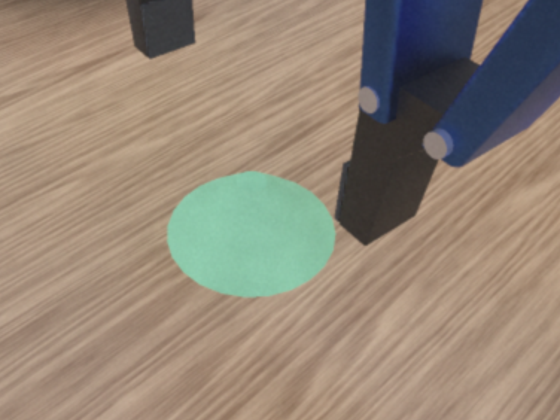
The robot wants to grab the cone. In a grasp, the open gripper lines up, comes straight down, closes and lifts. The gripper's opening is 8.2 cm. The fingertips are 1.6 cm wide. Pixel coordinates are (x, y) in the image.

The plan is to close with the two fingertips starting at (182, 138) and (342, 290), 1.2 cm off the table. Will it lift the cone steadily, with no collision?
No.
